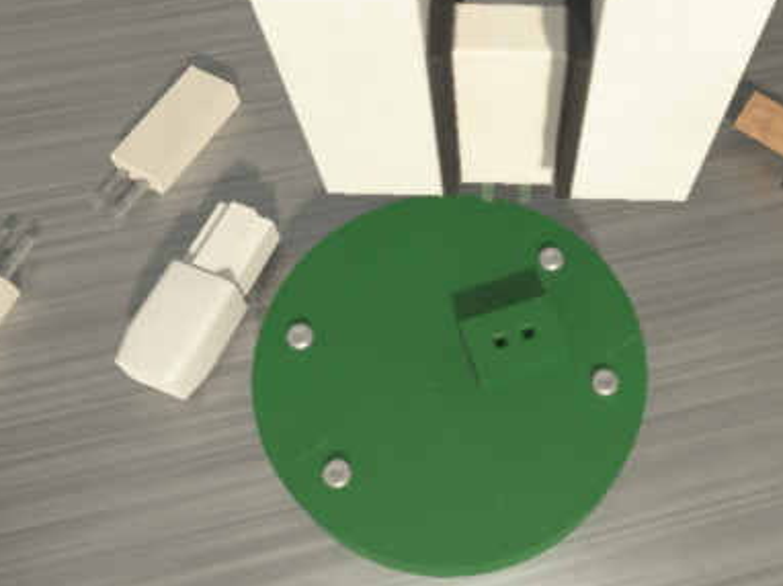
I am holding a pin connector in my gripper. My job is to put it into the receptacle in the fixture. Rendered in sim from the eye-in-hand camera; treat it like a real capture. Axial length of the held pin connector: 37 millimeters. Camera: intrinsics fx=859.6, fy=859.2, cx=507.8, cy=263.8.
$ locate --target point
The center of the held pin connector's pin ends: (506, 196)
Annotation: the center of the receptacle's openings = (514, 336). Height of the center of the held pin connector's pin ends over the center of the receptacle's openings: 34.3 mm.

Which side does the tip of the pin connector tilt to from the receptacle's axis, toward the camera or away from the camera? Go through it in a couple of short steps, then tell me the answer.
If it were straight, the pin connector would be seen about 32° from end-on
It's seen about 27° from end-on
Its tail end leans 32 - 27 = 5° toward the camera, so its tip points away from the camera
Final answer: Away
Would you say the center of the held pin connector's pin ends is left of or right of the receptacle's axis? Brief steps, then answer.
Tip at (506, 196), receptacle at (514, 336)
Gap along the axis ≈ 34.3 mm
Pushed straight in, it lands at (500, 301)
Its miss has a component of 16.3 px left
Scale that way ≈ 5.79 px/mm
Offset = 16.3 / 5.79 = 2.8 mm
Final answer: Left
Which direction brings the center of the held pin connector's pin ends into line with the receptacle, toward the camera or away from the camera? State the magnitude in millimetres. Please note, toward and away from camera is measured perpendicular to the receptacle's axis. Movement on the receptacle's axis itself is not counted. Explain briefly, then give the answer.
Tip at (506, 196), receptacle at (514, 336)
Gap along the axis ≈ 34.3 mm
Pushed straight in, it lands at (500, 301)
Its miss has a component of 33.5 px away from the camera
Scale that way ≈ 5.3 px/mm
Offset = 33.5 / 5.3 = 6.3 mm
Final answer: Toward, 6.3 mm
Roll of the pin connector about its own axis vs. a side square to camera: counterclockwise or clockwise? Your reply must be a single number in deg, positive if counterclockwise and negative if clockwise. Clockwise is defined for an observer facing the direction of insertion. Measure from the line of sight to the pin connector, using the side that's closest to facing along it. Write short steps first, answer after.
Across its tip, its midline runs from (482, 196) to (529, 197)
Square to the camera, that would run from (482, 196) to (529, 197)
So it's rolled about 0°
Final answer: 0
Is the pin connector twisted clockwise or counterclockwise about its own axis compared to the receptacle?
Clockwise
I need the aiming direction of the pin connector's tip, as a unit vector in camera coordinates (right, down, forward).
[-0.01, 0.38, 0.93]
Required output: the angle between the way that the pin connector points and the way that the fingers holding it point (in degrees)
0°
